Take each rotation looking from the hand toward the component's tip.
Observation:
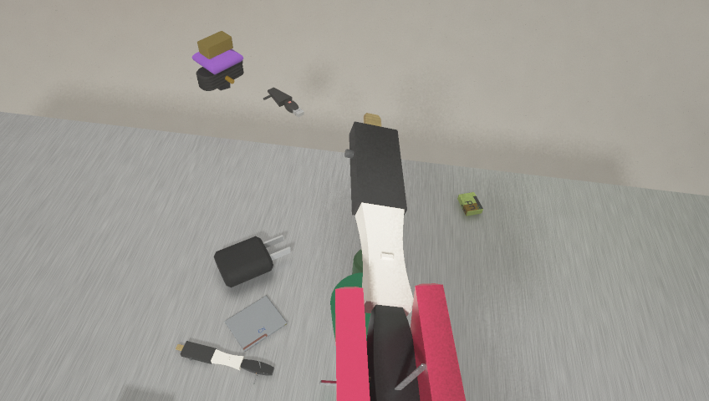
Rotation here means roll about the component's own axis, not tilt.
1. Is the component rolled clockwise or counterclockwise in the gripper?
Clockwise
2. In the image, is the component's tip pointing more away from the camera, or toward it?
Away
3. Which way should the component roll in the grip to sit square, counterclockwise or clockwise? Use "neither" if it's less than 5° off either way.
Counterclockwise
